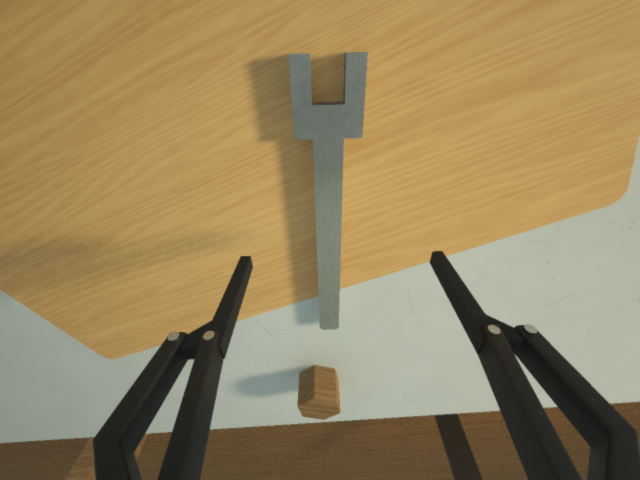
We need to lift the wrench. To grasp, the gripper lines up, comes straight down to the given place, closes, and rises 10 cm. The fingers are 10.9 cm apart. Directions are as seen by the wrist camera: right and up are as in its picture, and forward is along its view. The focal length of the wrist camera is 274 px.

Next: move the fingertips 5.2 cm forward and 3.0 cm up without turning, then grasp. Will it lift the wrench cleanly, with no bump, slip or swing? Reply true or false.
true

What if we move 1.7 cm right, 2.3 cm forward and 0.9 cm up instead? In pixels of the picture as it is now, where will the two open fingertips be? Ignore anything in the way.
(284, 245) and (441, 241)

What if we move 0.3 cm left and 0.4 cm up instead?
(247, 254) and (425, 249)

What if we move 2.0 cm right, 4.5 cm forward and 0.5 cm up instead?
(291, 250) and (432, 247)

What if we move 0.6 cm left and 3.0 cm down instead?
(242, 310) and (421, 306)

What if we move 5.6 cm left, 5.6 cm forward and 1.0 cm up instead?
(200, 243) and (333, 240)

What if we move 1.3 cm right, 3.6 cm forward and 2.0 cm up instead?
(281, 231) and (428, 227)

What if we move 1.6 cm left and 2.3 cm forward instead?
(236, 259) and (393, 255)
